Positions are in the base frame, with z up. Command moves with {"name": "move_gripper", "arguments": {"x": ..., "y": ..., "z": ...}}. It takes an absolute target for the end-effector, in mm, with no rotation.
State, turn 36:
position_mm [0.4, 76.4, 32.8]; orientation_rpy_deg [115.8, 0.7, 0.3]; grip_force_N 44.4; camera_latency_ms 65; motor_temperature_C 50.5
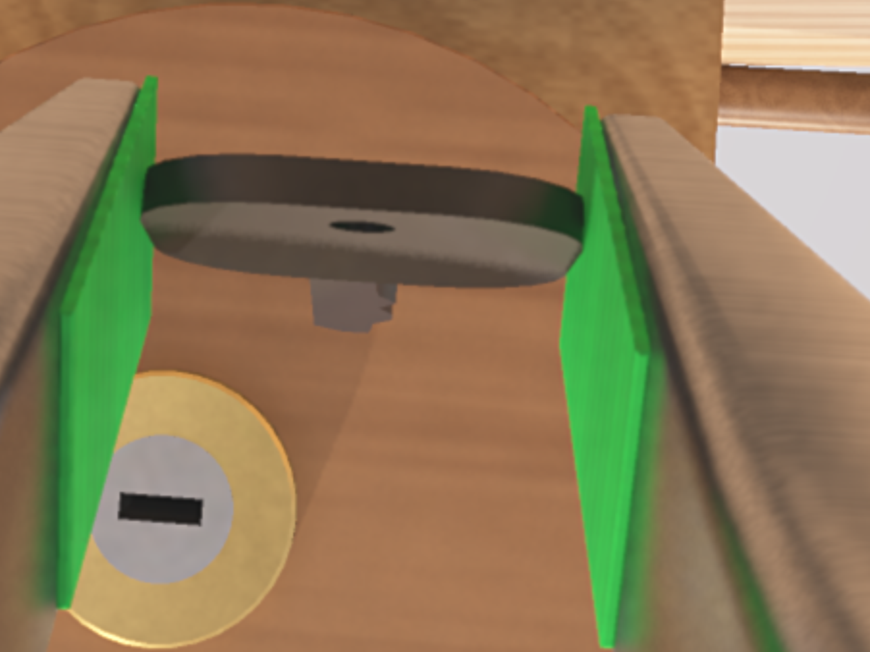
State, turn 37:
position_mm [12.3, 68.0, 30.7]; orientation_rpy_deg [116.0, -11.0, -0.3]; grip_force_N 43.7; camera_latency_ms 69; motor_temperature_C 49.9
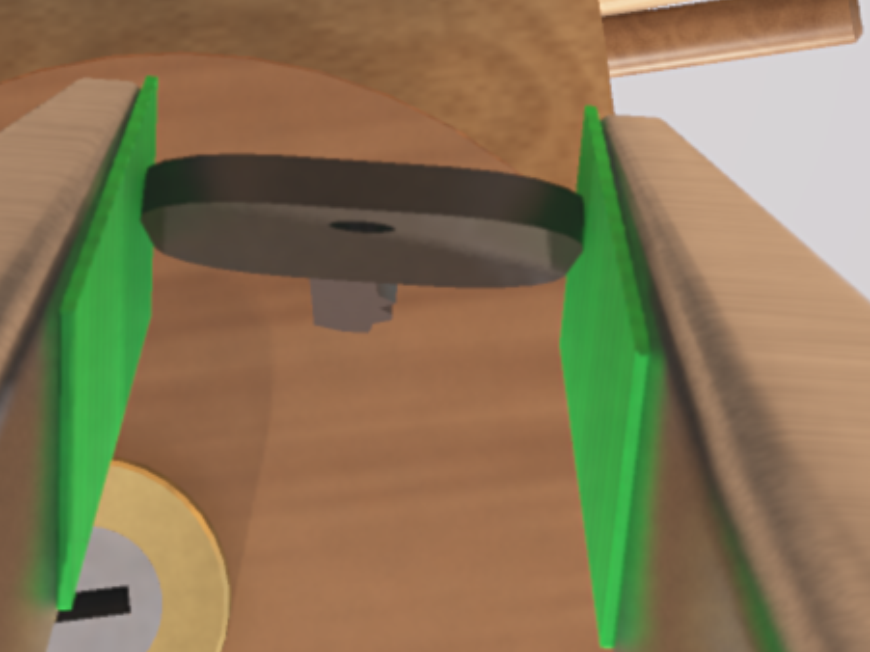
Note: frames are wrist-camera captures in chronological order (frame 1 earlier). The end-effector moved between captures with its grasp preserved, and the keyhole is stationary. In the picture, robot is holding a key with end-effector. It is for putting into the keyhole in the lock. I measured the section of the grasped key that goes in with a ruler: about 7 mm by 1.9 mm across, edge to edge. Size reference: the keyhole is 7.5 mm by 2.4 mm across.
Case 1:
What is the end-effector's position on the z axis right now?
30.7
